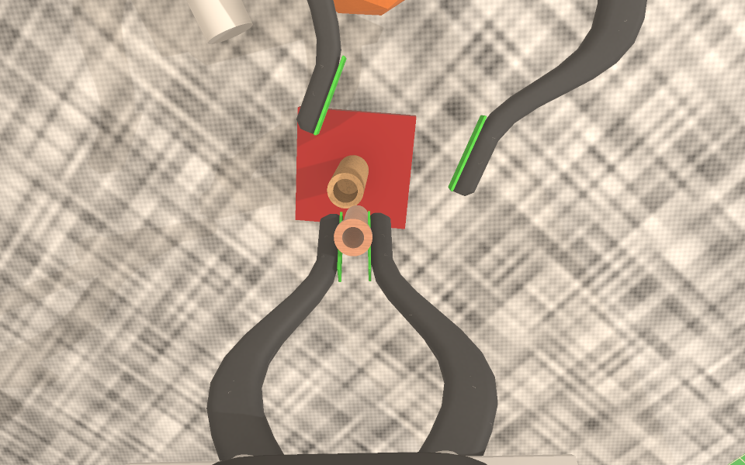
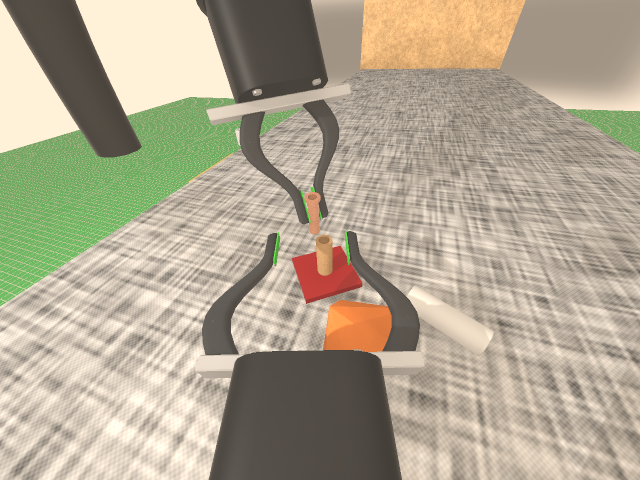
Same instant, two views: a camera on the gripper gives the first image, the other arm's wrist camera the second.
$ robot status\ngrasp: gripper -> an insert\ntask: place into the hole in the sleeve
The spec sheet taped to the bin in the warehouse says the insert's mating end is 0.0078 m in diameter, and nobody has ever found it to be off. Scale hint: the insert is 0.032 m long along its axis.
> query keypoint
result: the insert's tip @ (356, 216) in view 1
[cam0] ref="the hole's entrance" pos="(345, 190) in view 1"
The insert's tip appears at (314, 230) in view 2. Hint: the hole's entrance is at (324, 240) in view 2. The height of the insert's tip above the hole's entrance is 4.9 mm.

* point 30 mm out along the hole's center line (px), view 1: (335, 217)
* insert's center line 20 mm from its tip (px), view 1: (354, 228)
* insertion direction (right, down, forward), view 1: [0.05, -0.33, 0.94]
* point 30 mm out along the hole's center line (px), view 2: (322, 206)
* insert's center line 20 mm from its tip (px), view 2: (313, 210)
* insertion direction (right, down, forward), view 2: [0.04, 0.75, 0.66]
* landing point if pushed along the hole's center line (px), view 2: (315, 235)
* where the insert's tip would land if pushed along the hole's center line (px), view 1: (358, 212)
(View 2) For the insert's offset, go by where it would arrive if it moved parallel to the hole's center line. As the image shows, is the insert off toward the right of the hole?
No
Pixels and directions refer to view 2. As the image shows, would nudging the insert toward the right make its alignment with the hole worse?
No
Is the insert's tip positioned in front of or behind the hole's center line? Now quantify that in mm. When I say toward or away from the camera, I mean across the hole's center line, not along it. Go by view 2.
5.7 mm behind
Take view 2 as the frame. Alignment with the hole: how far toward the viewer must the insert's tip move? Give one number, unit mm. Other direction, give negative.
5.7
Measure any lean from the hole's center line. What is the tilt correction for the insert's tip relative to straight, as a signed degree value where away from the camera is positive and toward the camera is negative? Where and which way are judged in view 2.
-8°
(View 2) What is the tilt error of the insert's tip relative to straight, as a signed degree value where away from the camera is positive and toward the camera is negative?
+8°
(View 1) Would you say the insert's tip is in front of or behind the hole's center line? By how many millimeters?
6.0 mm behind
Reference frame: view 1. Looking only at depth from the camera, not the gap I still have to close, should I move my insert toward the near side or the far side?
Toward the near side.
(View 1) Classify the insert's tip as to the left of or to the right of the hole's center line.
right
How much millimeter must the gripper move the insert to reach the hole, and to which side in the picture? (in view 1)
6.4 mm to the left
